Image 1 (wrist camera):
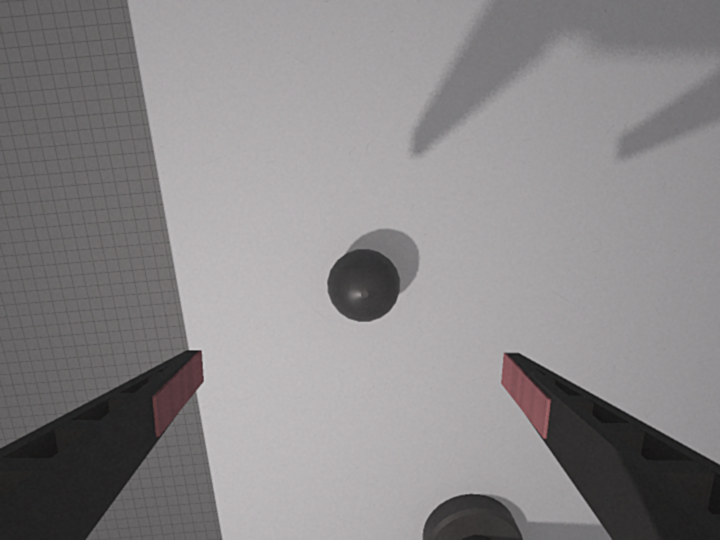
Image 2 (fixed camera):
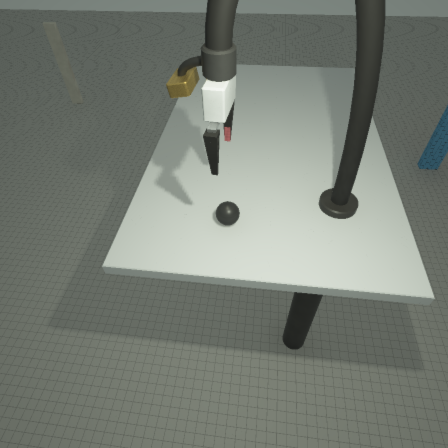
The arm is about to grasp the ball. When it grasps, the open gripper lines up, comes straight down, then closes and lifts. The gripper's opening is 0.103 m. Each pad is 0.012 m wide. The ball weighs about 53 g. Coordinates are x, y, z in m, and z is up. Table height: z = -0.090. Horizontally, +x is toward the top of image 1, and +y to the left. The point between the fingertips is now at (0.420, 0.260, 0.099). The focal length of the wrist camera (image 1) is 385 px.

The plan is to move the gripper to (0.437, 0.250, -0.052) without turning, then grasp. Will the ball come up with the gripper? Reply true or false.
false

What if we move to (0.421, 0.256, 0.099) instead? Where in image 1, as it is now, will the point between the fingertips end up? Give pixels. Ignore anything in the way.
(364, 365)

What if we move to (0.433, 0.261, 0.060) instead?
(349, 302)
